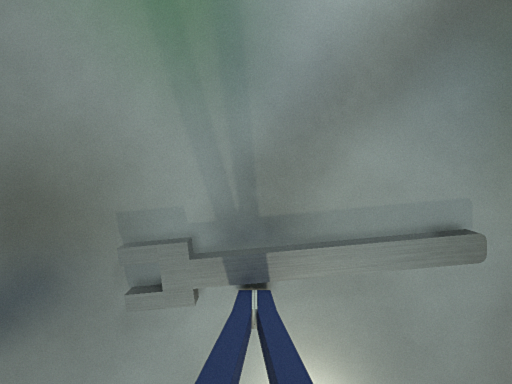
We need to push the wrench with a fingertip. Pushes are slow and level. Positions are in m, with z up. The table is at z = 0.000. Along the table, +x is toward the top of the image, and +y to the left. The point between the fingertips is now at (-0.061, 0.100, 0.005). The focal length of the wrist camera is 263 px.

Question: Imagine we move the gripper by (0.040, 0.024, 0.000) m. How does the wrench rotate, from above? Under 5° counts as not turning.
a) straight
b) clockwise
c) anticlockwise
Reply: b
